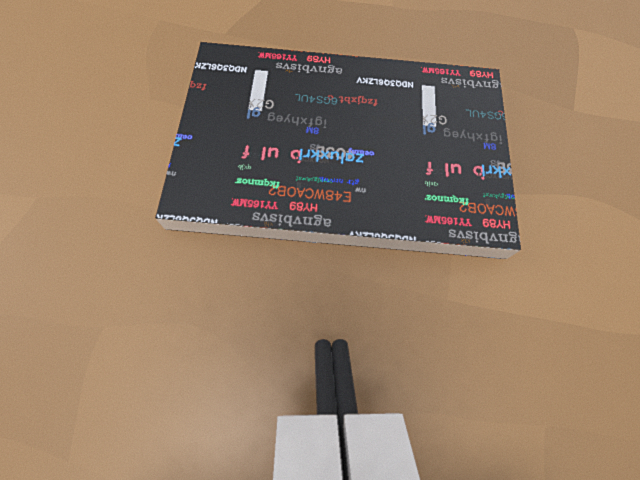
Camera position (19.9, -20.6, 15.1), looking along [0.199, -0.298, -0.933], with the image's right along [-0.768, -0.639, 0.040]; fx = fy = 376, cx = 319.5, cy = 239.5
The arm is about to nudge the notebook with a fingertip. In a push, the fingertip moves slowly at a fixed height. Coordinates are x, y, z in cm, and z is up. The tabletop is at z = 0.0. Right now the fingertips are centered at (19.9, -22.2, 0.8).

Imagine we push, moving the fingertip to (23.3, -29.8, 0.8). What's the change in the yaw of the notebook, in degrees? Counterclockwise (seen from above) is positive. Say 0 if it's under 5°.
16

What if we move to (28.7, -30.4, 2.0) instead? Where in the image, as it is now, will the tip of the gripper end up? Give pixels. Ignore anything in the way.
(297, 69)
